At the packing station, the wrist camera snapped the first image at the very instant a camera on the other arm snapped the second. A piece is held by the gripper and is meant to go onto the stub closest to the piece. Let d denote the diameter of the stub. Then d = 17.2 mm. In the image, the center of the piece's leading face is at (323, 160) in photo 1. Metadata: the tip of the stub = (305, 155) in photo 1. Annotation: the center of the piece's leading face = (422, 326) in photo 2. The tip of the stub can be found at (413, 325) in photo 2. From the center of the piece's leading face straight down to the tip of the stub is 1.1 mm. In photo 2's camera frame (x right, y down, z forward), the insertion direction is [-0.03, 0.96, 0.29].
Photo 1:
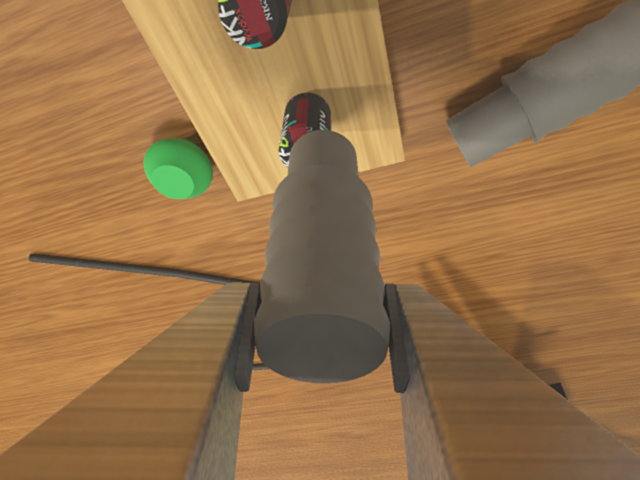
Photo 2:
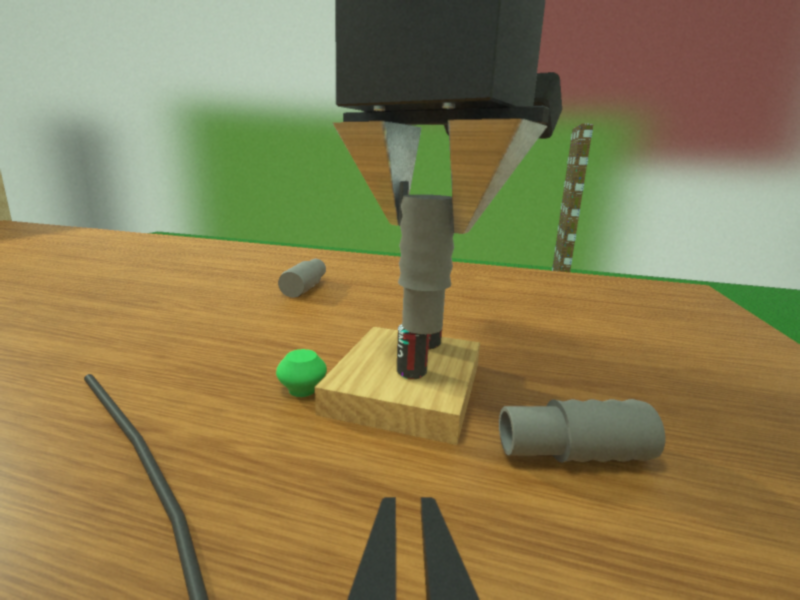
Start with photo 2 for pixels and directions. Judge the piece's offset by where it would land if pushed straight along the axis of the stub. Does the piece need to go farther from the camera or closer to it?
Farther from the camera, by 4 mm.
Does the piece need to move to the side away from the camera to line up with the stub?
Yes
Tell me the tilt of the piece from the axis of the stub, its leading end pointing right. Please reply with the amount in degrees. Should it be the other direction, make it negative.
0
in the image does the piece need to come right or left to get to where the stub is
left
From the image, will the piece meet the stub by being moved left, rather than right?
Yes
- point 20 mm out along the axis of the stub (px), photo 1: (302, 193)
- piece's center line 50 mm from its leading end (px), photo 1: (322, 283)
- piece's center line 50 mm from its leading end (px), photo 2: (427, 232)
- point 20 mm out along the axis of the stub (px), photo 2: (415, 289)
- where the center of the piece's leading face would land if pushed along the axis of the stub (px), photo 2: (422, 328)
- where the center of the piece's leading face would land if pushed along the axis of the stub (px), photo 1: (323, 158)
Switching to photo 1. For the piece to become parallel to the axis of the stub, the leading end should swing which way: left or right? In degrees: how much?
0 degrees
